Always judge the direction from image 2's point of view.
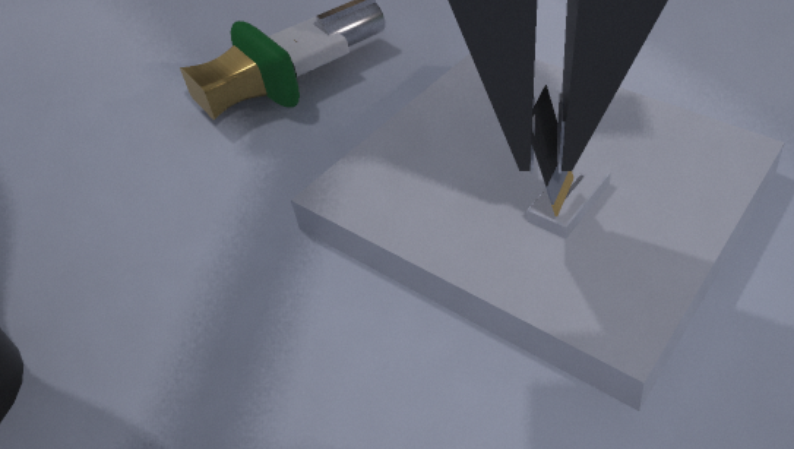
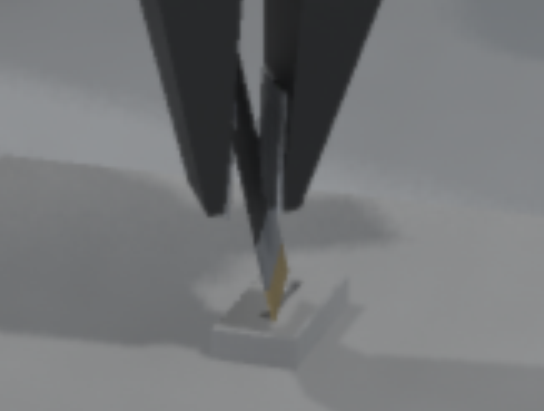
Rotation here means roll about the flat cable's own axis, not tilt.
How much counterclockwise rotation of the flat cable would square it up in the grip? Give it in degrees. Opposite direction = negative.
23
